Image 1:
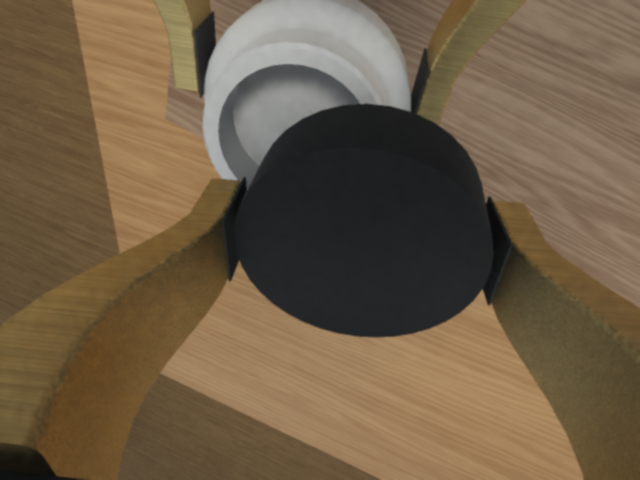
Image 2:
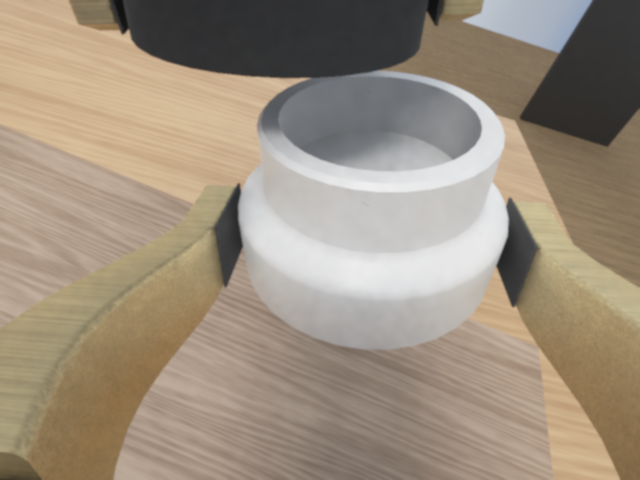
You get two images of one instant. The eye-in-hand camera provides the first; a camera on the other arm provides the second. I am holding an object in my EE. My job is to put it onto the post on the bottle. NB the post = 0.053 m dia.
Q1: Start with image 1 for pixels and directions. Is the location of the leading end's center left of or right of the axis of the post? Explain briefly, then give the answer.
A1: Leading end at (364, 209), post at (294, 144)
Gap along the axis ≈ 13.7 mm
Pushed straight on, it lands at (366, 183)
Its miss has a component of 78.4 px right
Scale that way ≈ 3.49 px/mm
Offset = 78.4 / 3.49 = 22.5 mm
=> right
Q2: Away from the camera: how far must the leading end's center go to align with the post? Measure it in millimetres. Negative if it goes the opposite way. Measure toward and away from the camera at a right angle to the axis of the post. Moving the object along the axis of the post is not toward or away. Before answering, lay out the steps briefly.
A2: Image 1: leading end at (364, 209), post at (294, 144)
Image 2: leading end at (279, 33), post at (378, 115)
Let g be the gap along the axis, d the offset away from image 1's camera, and s the offset to the right in image 1
s ≈ 22.5 mm
In image 1 it looks 8.9 mm out along the axis: 0.46 g + 0.87 d - 0.18 s = 8.9
In image 2 it looks 15.5 mm out along the axis: 0.9 g + 0.44 d - 0.01 s = 15.5
Solving: g = 13.7 mm, d = 7.6 mm
=> -7.6
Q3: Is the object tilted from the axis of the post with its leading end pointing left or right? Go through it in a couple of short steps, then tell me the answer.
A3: Leading end at (364, 209)
10 mm back along its center line: (361, 234)
If it were straight, that would be at (363, 232)
The difference has a component of 1.7 px left
At about 4.01 px/mm, that's 1.7 / 4.01 = 0.4 mm
Its tail end leans asin(0.4 / 10) = 2° that way, so its leading end points right
=> right
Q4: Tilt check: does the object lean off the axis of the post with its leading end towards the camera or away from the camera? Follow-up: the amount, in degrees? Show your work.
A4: If it were straight, the object would be seen about 34° from end-on
It's seen about 38° from end-on
Its tail end leans 38 - 34 = 4° away from the camera, so its leading end points towards the camera
=> towards, 4°
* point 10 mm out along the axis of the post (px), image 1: (288, 161)
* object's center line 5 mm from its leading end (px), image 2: (279, 7)
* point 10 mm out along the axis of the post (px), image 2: (383, 69)
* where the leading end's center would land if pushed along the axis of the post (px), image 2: (283, 95)
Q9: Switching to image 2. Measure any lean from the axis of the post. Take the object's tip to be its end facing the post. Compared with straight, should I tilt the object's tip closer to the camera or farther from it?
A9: Farther from the camera.
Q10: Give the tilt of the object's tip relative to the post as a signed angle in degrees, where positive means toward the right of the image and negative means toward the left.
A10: -3°
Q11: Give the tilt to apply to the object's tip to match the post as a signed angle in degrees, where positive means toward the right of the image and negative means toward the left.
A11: +3°
